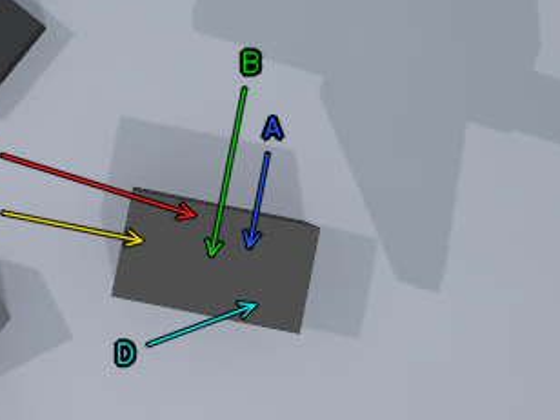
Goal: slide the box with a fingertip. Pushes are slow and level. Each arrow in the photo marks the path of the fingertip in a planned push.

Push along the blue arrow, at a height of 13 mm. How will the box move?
It slides, and turns clockwise by about 15° (seen from above).
